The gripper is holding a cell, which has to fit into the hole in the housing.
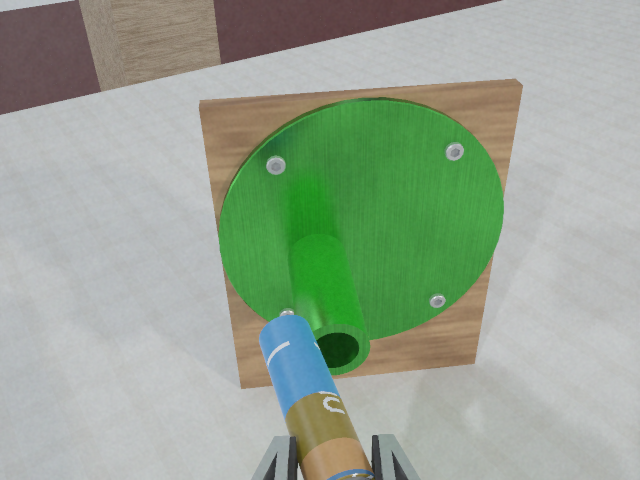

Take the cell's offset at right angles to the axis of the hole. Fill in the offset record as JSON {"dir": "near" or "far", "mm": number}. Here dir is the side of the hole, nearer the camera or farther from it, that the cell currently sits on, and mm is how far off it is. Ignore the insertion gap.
{"dir": "near", "mm": 17}
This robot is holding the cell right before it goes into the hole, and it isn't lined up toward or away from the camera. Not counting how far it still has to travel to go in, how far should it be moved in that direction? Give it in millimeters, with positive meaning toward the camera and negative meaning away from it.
-17 mm
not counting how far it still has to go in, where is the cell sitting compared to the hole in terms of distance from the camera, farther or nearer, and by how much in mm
nearer, 17 mm
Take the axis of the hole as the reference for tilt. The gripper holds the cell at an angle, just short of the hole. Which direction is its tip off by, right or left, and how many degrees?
Left, 10.7 degrees
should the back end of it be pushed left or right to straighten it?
left
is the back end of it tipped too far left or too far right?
right
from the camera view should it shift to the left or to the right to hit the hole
to the right
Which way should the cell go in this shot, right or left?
It should go right.
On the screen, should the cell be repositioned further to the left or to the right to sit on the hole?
It should be repositioned further to the right.
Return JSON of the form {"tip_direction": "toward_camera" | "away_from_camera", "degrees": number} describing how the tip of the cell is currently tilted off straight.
{"tip_direction": "toward_camera", "degrees": 1.5}
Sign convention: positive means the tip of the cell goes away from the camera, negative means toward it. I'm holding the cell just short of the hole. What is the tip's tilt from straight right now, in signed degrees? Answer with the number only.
-1.5
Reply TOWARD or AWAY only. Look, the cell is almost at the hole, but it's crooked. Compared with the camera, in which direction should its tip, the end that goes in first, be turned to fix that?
AWAY
